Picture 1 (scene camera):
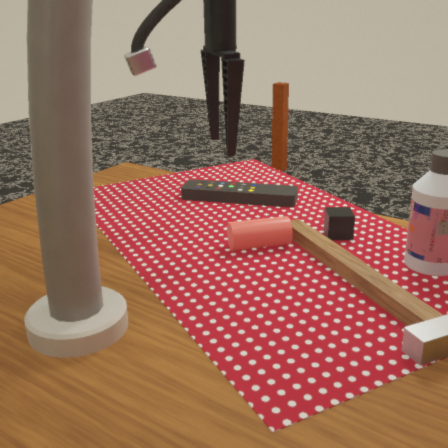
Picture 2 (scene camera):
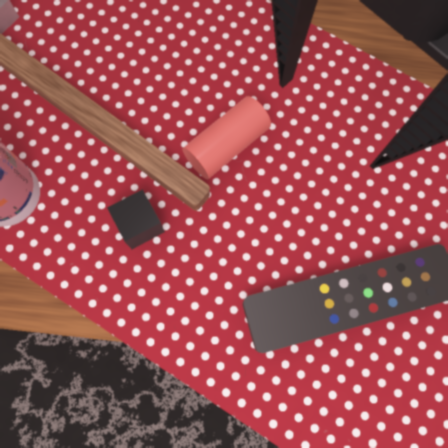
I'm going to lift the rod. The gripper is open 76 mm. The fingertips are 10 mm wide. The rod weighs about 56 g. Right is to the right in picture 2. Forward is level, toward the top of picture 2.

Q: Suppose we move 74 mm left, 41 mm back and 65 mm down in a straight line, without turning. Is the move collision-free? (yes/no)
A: yes
